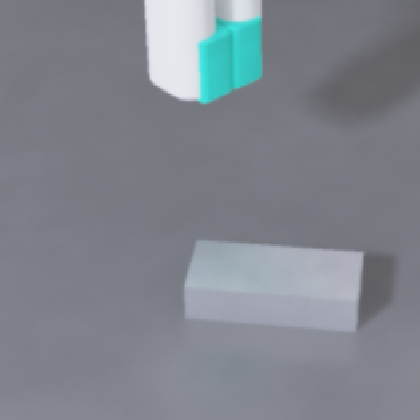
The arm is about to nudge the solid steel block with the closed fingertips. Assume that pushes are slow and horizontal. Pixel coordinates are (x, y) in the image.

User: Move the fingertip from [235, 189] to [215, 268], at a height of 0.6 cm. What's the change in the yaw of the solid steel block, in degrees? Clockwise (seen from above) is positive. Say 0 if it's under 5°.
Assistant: -40
